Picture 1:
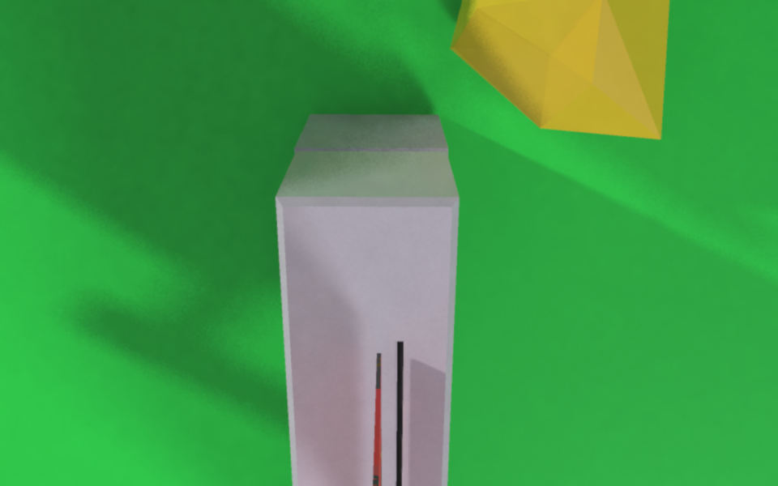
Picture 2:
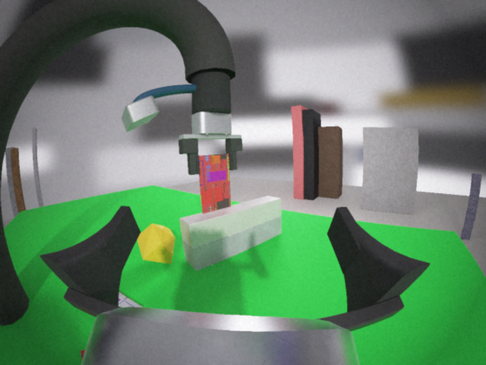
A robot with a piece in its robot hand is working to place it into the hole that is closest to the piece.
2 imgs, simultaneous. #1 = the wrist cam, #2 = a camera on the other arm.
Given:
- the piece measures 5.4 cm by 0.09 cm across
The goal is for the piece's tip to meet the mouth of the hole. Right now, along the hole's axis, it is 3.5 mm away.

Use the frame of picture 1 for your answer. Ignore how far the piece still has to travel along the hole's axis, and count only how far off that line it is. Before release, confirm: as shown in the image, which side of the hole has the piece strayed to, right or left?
Left
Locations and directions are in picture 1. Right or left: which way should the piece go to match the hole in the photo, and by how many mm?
Right, 4.4 mm
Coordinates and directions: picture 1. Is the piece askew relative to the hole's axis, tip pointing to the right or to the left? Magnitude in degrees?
0 degrees
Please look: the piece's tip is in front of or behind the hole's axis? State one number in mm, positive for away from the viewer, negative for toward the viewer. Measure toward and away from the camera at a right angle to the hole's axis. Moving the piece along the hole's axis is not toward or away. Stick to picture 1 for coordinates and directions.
0.1
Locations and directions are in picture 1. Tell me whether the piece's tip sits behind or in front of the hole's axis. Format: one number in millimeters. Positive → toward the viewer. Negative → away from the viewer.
-0.1
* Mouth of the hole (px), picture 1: (399, 448)
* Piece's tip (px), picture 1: (379, 458)
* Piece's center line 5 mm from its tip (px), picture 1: (379, 474)
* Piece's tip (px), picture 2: (217, 209)
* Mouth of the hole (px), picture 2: (216, 211)
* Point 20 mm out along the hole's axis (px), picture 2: (215, 199)
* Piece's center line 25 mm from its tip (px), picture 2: (216, 194)
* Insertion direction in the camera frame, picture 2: [0.04, 0.99, 0.16]
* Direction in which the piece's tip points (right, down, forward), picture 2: [0.04, 0.99, 0.16]
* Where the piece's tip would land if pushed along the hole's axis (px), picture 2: (217, 212)
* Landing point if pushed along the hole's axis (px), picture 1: (379, 448)
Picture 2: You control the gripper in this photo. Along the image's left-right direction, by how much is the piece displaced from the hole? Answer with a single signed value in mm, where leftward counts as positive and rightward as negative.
-2.3 mm
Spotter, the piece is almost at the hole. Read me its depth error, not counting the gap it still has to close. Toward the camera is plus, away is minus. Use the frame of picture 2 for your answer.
+3.7 mm
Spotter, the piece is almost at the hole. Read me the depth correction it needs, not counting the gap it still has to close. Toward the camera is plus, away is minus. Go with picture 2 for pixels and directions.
-3.7 mm
